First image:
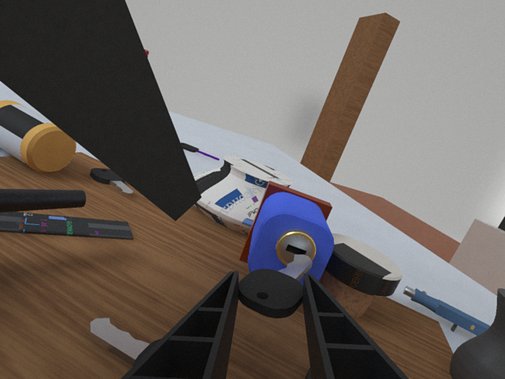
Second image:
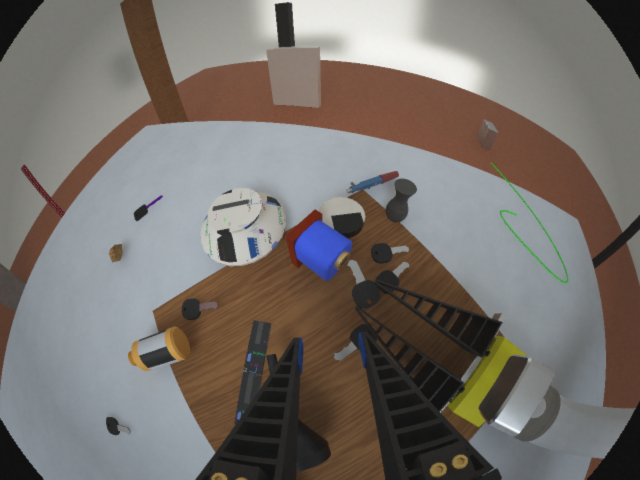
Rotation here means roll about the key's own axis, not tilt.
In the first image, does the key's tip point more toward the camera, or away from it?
away
